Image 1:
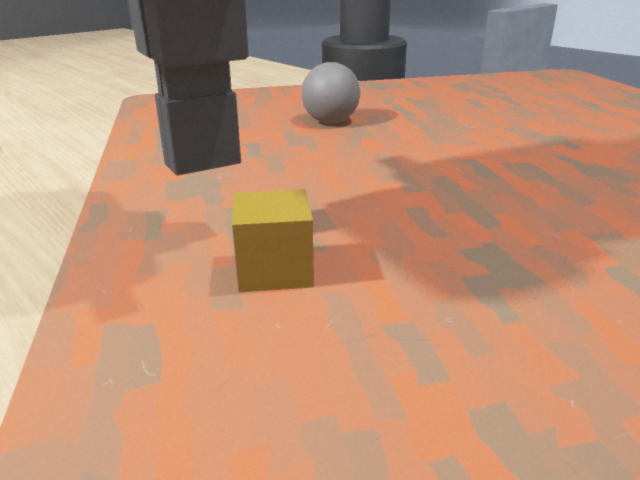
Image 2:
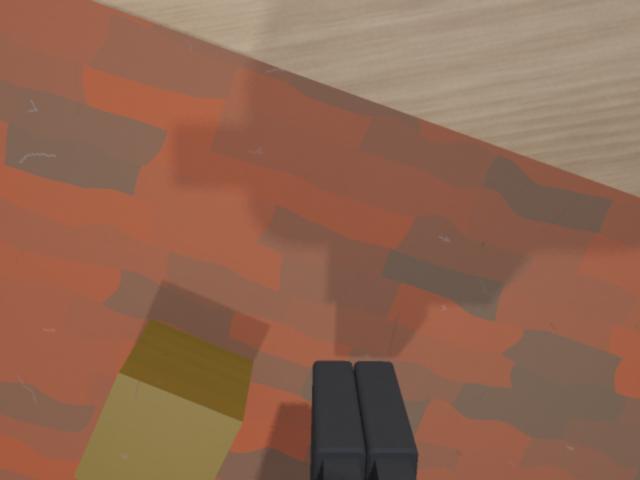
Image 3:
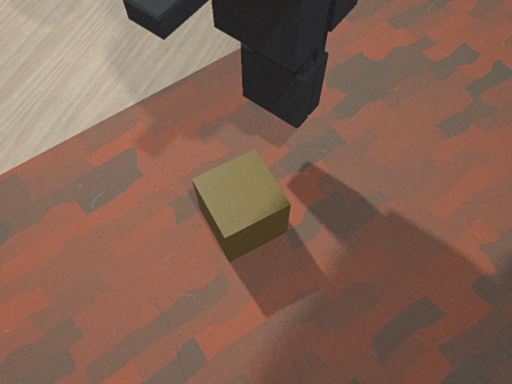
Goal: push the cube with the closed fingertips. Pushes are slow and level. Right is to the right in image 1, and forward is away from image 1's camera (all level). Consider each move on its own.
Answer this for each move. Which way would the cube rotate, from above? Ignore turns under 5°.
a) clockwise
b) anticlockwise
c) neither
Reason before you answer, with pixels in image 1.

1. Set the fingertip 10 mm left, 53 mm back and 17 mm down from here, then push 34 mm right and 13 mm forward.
Center of mass: (273, 239)
Path: (148, 270) to (256, 249)
Looking along the push, its line passes 9 mm right of the center of mass.
Pushing on the right turns it counterclockwise.
Answer: b

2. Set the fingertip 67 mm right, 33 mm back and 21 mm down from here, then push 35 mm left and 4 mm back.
Center of mass: (273, 239)
Path: (379, 249) to (280, 255)
Looking along the push, its line passes 9 mm left of the center of mass.
Pushing on the left turns it clockwise.
Answer: a

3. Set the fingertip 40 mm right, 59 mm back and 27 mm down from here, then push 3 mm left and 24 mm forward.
Center of mass: (273, 239)
Path: (301, 306) to (296, 266)
Looking along the push, its line passes 8 mm right of the center of mass.
Pushing on the right turns it counterclockwise.
Answer: b

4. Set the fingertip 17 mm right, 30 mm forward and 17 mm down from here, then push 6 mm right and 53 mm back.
Center of mass: (273, 239)
Path: (257, 175) to (258, 228)
Looking along the push, its line passes 5 mm right of the center of mass.
Pushing on the right turns it counterclockwise.
Answer: b

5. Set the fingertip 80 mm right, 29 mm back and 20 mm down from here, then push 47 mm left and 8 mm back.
Center of mass: (273, 239)
Path: (413, 241) to (283, 253)
Looking along the push, its line passes 9 mm left of the center of mass.
Pushing on the left turns it clockwise.
Answer: a

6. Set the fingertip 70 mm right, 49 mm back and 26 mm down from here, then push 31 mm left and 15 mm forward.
Center of mass: (273, 239)
Path: (392, 285) to (301, 263)
The line of the push goes through the center of mass.
The fingertip meets that side 32° from head-on, so it slides along it, and the force ends up left of the center of mass.
That turns it clockwise.
Answer: a
